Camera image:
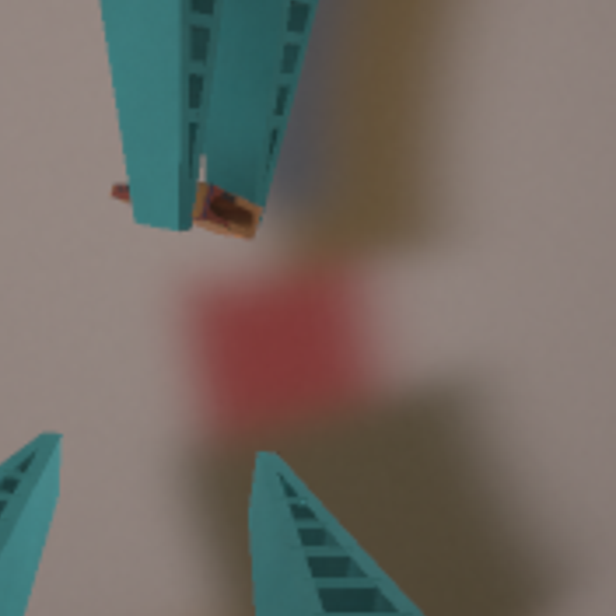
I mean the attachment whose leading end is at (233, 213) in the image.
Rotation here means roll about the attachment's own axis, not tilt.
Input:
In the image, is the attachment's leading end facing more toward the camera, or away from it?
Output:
toward
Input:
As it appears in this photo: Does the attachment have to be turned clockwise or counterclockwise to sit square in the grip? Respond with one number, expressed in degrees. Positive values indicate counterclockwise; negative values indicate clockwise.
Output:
18
